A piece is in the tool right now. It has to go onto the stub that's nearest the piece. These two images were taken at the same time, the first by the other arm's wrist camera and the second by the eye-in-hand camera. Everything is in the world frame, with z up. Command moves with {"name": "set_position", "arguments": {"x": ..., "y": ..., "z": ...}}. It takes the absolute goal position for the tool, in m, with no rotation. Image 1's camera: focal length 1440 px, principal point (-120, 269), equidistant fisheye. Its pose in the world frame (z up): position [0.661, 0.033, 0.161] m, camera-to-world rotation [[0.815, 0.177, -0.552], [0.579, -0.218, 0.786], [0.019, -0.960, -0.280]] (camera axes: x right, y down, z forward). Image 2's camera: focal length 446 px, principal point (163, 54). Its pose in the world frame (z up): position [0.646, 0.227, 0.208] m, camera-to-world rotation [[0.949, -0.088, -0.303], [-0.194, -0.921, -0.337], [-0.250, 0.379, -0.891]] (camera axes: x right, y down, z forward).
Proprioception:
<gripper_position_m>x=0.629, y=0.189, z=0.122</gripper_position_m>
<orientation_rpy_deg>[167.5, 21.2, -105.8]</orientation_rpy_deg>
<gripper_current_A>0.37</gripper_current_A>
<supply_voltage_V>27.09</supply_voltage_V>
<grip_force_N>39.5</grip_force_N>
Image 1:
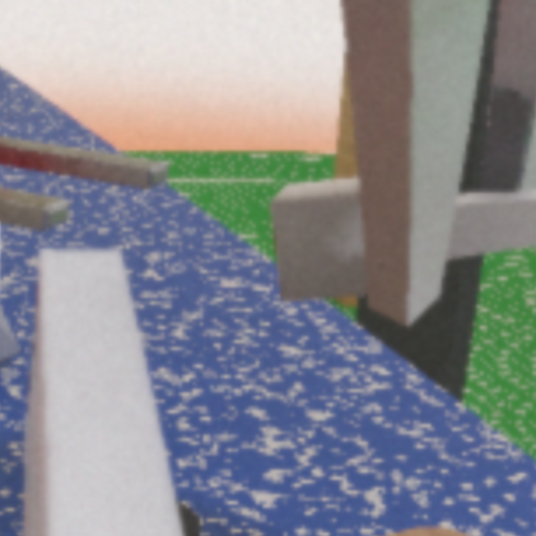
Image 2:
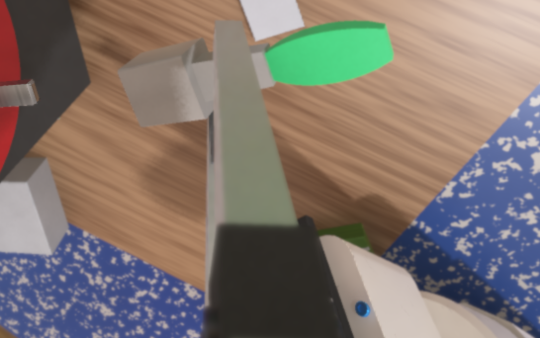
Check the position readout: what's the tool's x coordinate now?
0.629
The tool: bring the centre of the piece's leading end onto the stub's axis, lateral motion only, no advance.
{"name": "set_position", "arguments": {"x": 0.629, "y": 0.189, "z": 0.120}}
